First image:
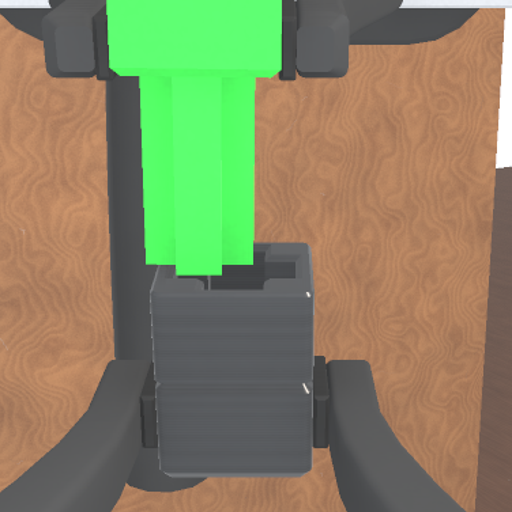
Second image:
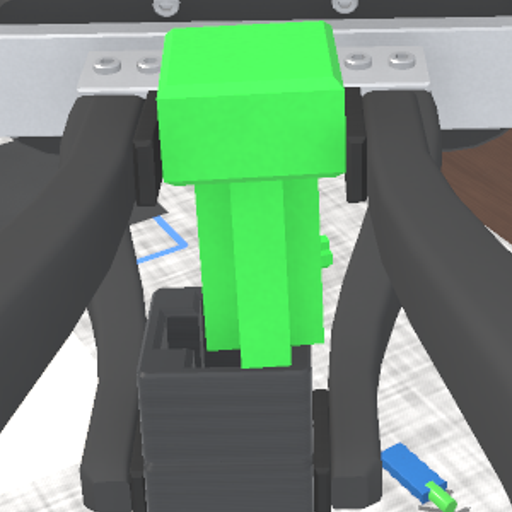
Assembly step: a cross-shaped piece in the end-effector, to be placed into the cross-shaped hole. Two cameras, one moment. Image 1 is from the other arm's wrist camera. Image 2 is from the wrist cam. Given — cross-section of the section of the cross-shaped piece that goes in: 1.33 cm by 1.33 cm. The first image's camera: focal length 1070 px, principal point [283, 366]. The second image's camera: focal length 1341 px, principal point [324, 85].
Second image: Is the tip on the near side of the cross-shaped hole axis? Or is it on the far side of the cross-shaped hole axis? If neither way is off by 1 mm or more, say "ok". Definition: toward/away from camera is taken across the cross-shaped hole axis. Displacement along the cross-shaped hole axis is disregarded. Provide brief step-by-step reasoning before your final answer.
The second image: tip at [265, 333], cross-shaped hole at [227, 326]
The first image: tip at [200, 257], cross-shaped hole at [234, 266]
Let g be the gap along the axis, d the offset away from the second image's camera, and s the offset to the right in the second image
s ≈ 4.3 mm
In the second image it looks -1.1 mm out along the axis: 0.85 g + 0.53 d - 0.01 s = -1.1
In the first image it looks 1.1 mm out along the axis: 0.94 g - 0.34 d = 1.1
Solving: g = 0.3 mm, d = -2.4 mm
So: near side
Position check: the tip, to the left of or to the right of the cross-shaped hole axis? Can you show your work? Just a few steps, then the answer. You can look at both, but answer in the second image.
Tip at [265, 333], cross-shaped hole at [227, 326]
Gap along the axis ≈ 0.3 mm
Pushed straight in, it lands at [265, 336]
Its miss has a component of 37.3 px right
Scale that way ≈ 8.66 px/mm
Offset = 37.3 / 8.66 = 4.3 mm
So: right
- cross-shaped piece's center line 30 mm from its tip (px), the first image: [197, 8]
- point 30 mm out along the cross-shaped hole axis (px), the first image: [229, 14]
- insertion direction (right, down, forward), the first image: [0.00, 0.91, 0.42]
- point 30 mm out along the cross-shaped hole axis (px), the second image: [217, 87]
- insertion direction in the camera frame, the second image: [0.01, 0.93, 0.37]
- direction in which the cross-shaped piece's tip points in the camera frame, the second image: [0.03, 0.92, 0.38]
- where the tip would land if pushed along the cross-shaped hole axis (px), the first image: [200, 260]
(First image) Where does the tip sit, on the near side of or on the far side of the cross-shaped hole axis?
far side
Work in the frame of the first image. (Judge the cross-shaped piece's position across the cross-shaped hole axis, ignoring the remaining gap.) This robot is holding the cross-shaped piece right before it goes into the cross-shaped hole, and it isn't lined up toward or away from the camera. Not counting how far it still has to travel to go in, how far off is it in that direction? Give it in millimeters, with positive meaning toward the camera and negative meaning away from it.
-2.5 mm
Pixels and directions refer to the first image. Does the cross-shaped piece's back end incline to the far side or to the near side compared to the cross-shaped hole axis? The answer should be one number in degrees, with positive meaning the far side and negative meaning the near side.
1
